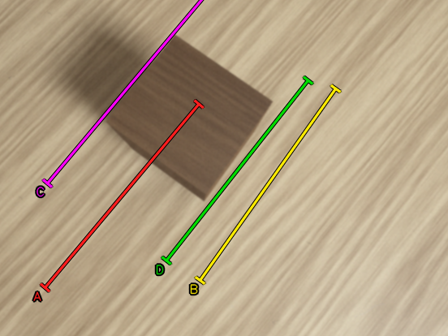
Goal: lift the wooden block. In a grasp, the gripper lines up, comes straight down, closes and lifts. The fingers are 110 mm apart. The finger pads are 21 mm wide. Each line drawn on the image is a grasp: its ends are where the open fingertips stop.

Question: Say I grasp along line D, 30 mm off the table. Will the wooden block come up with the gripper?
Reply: Yes
